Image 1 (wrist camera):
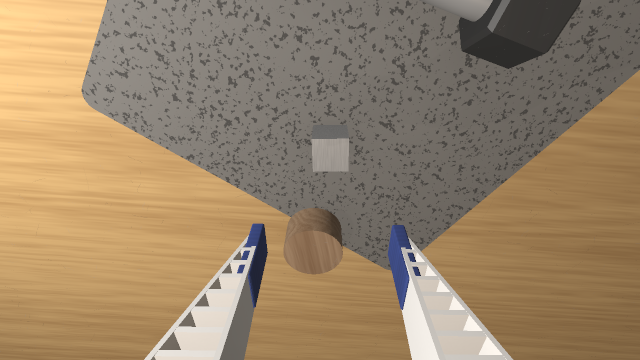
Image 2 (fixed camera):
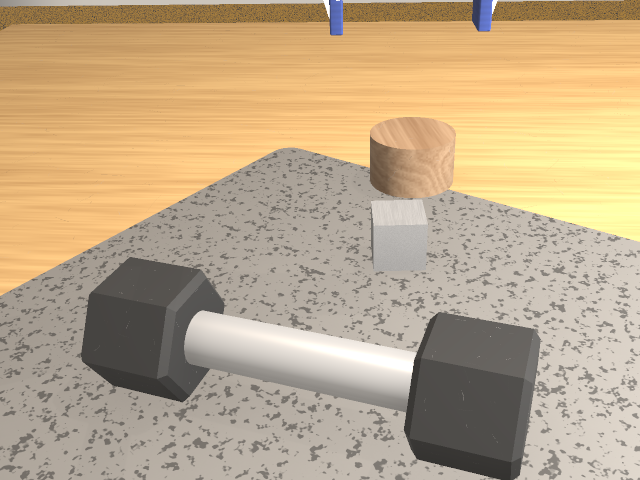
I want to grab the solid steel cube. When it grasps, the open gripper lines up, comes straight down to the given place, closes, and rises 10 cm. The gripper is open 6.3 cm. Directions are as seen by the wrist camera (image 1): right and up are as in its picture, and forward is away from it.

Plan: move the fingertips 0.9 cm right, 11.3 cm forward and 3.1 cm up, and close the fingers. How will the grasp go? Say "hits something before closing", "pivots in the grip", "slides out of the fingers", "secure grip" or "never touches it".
never touches it

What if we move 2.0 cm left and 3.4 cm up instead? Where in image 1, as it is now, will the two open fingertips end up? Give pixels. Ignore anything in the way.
[227, 171] and [350, 172]

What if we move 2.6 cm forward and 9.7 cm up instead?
[273, 68] and [379, 68]

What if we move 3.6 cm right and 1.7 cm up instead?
[336, 205] and [459, 206]

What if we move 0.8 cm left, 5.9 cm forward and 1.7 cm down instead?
[269, 246] and [359, 247]
